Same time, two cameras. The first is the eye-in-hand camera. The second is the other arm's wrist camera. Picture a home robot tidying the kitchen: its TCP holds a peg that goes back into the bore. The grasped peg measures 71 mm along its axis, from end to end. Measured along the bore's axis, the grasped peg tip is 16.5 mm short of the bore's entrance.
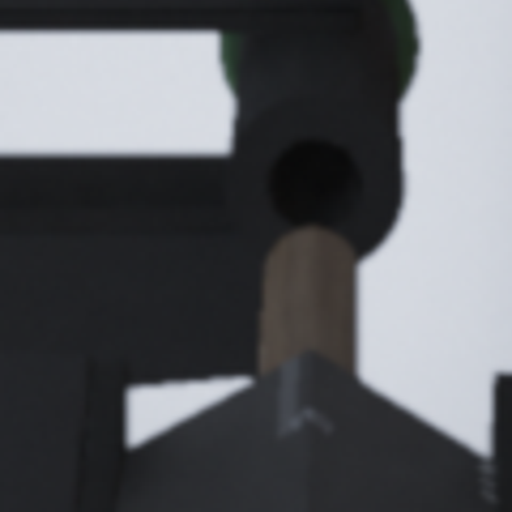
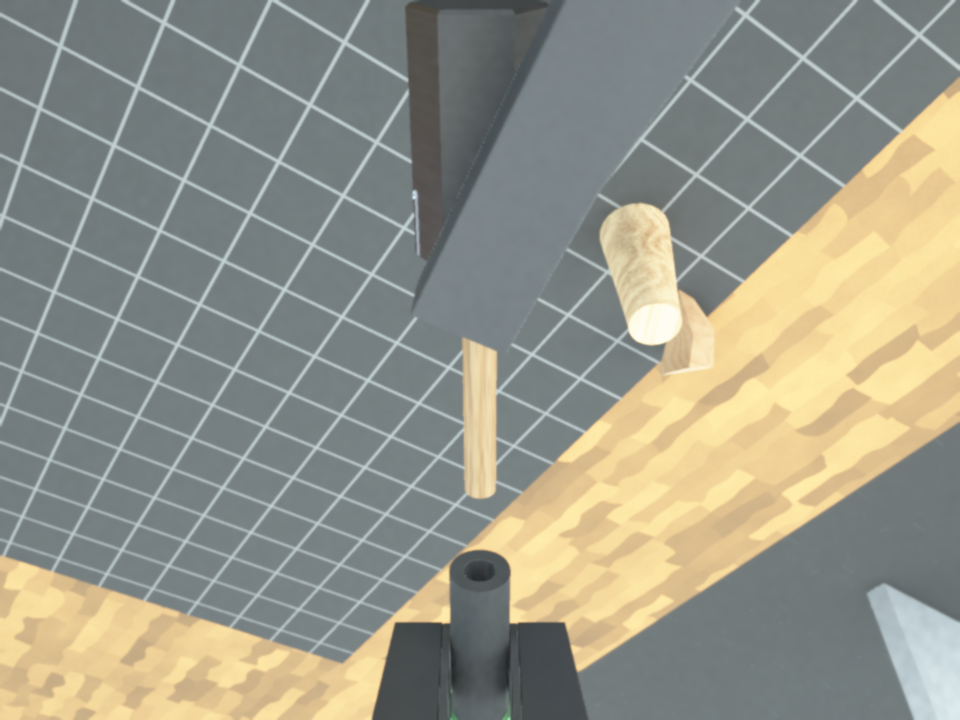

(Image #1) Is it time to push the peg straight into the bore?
Yes. It's lined up and straight, so push it straight in.
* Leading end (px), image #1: (312, 275)
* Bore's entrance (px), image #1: (315, 185)
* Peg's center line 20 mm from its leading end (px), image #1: (309, 403)
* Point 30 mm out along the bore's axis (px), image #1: (311, 357)
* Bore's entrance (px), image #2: (479, 570)
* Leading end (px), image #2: (480, 488)
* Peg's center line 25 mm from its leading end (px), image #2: (479, 346)
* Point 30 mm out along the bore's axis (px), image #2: (479, 415)
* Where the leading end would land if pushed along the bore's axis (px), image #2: (480, 570)
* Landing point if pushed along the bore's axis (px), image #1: (315, 186)
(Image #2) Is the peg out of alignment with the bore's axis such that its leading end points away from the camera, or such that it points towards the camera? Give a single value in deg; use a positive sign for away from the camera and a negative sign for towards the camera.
0
